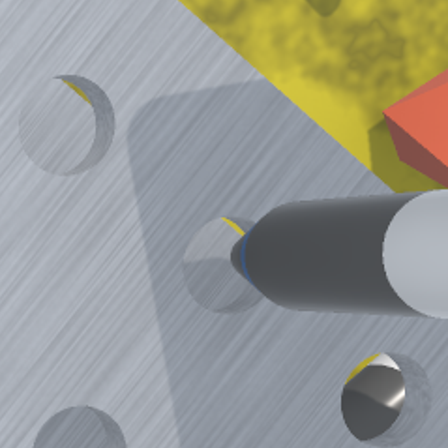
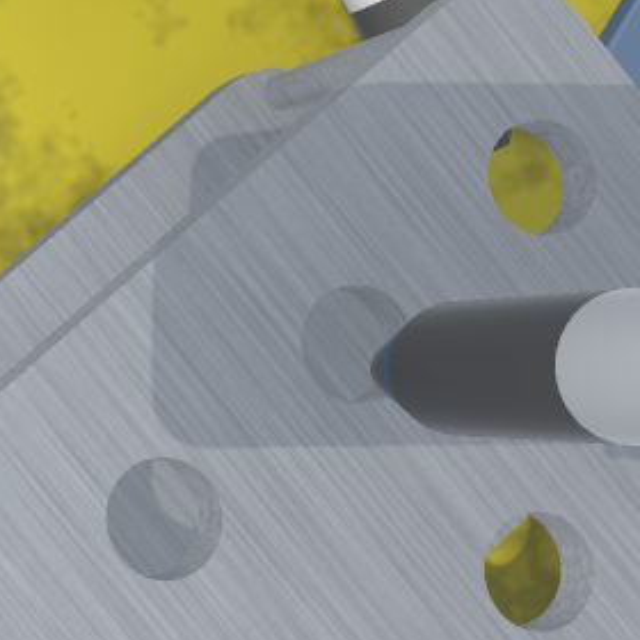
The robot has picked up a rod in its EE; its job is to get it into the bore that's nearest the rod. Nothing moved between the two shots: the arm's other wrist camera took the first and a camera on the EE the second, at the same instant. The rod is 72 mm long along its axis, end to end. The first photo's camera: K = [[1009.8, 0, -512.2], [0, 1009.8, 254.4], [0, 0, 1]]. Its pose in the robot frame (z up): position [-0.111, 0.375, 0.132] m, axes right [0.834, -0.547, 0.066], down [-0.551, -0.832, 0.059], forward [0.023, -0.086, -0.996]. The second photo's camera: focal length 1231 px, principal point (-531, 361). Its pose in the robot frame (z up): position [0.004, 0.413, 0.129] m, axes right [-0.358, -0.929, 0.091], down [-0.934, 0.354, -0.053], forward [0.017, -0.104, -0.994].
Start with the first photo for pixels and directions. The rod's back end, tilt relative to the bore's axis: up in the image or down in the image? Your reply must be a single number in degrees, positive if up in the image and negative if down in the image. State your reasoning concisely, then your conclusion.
Tip at (251, 256)
20 mm back along its center line: (396, 254)
If it were straight, that would be at (406, 268)
The difference has a component of 12.6 px up in the image
At about 9.5 px/mm, that's 12.6 / 9.5 = 1.3 mm
Its back end leans asin(1.3 / 20) = 4° that way, so its tip points down in the image
=> 4
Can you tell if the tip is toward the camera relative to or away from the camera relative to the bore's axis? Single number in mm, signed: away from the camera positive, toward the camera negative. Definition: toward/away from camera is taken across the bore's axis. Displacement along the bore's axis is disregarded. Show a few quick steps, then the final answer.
The first photo: tip at (251, 256), bore at (229, 265)
The second photo: tip at (395, 368), bore at (357, 344)
Let g be the gap along the axis, d the offset away from the first photo's camera, and s the offset downward in the first photo
s ≈ -1.3 mm
In the first photo it looks 2.0 mm out along the axis: 0.65 g + 0.76 d = 2.0
In the second photo it looks 2.8 mm across the axis (down is positive): -0.93 d + 0.37 s = 2.8
Solving: g = 7.2 mm, d = -3.5 mm
=> -3.5
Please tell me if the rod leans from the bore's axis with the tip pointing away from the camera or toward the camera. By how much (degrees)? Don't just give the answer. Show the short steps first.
If it were straight, the rod would be seen about 41° from end-on
It's seen about 38° from end-on
Its back end leans 41 - 38 = 3° toward the camera, so its tip points away from the camera
=> away, 3 degrees
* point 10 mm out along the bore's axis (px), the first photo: (294, 271)
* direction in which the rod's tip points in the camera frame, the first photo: [-0.01, 0.01, 1.00]
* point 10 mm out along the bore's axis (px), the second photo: (437, 337)
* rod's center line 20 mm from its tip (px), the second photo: (571, 367)
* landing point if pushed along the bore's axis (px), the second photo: (339, 371)
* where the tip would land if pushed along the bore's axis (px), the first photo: (205, 253)
